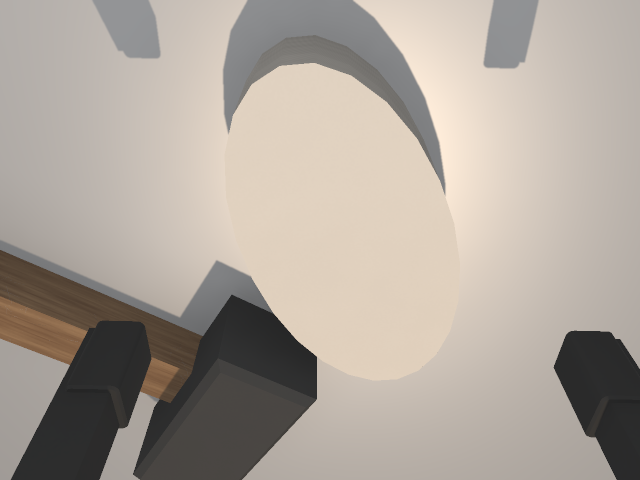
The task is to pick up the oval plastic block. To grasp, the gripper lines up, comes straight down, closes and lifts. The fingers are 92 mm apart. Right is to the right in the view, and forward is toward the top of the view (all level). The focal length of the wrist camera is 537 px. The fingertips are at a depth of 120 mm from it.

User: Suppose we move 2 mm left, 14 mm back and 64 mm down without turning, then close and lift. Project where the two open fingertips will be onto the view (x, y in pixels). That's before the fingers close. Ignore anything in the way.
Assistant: [200, 236] and [472, 243]

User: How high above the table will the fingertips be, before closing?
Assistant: 25 mm

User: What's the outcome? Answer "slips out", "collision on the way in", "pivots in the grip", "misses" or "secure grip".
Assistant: secure grip
